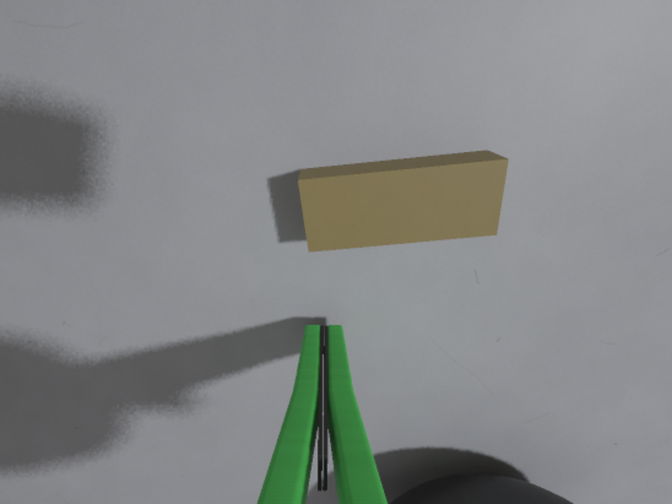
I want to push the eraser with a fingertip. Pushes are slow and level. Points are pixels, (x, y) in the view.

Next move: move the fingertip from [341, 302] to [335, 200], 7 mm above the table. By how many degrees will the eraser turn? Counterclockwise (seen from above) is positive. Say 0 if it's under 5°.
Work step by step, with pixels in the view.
In the view, it goes mostly up.
The center of mass is at [397, 201].
The push's line passes left of the center of mass.
Pushing up, left of the center of mass, turns it clockwise.
Answer: -35
